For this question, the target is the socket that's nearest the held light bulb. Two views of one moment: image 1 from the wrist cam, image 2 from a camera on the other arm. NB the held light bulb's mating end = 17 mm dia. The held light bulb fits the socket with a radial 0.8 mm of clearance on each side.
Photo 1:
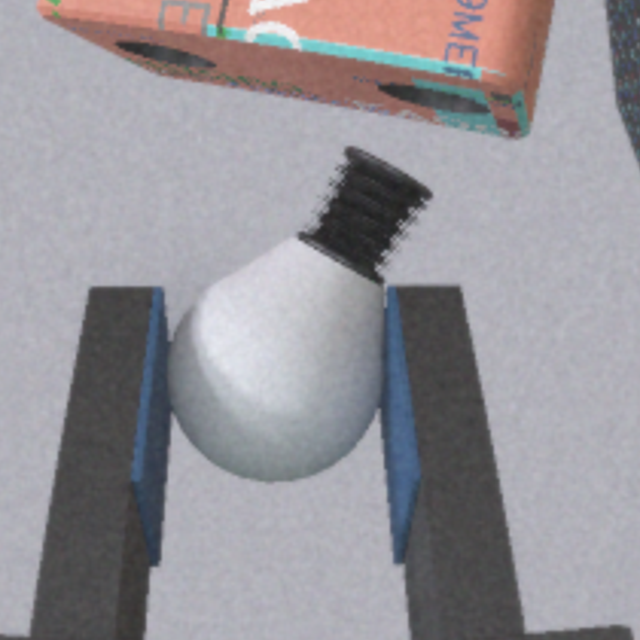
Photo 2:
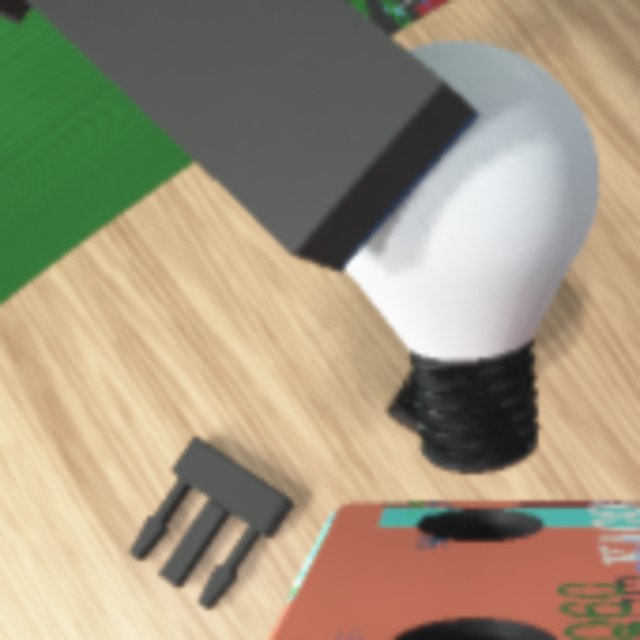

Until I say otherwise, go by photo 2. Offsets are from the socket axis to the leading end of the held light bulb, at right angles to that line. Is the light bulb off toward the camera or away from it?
toward
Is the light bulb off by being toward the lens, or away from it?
Toward the lens, 4.6 mm.
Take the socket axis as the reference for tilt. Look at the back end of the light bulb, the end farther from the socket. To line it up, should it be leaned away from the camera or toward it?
Away
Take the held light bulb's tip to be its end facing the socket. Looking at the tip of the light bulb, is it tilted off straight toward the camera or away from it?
Away
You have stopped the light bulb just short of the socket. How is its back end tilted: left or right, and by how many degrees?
Left, 4°
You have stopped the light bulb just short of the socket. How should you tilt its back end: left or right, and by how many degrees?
Right, 4°
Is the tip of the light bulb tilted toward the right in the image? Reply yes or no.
yes
